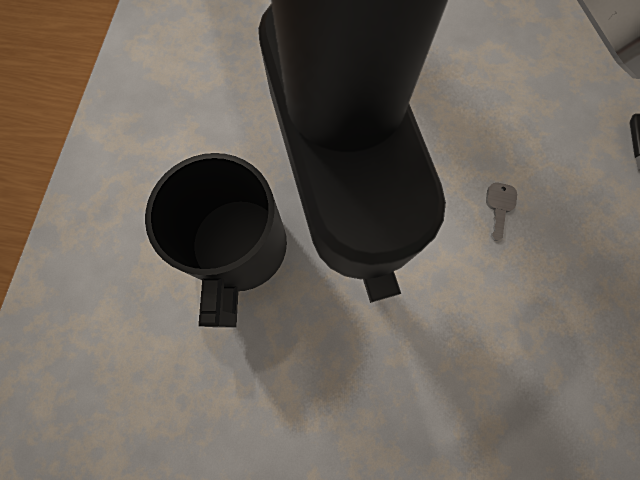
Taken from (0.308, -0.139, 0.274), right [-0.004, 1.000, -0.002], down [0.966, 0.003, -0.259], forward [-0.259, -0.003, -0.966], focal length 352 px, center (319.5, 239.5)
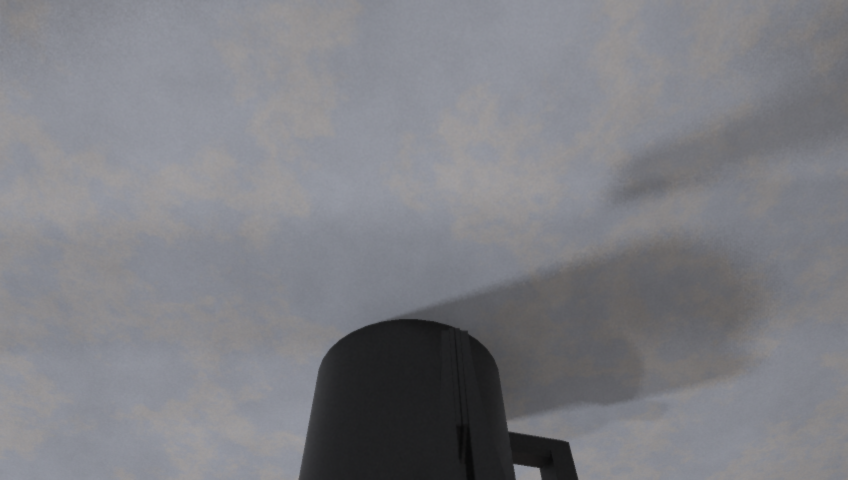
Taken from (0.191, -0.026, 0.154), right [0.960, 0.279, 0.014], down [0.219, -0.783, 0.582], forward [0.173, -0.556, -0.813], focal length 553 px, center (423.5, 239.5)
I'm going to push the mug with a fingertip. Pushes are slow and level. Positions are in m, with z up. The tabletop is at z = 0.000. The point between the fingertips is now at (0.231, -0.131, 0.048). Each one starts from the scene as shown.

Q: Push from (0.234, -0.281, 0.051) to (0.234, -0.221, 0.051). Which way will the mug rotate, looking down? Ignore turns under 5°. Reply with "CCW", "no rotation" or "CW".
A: CW

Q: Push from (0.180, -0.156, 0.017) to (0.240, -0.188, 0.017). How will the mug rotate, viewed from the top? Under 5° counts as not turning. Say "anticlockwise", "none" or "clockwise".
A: clockwise

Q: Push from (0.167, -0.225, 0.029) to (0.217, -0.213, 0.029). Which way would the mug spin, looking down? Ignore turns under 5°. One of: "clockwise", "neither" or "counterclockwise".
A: neither

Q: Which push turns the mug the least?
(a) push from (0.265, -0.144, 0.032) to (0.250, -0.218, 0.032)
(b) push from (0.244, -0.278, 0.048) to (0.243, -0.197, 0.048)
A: (b)

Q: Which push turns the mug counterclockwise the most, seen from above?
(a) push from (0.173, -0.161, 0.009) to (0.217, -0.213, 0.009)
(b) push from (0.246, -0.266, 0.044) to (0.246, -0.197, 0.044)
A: (a)

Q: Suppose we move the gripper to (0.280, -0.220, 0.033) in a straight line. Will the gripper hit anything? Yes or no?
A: Yes

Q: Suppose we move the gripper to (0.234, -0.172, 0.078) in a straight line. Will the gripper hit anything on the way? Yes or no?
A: Yes

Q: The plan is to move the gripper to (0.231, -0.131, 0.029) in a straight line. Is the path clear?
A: Yes
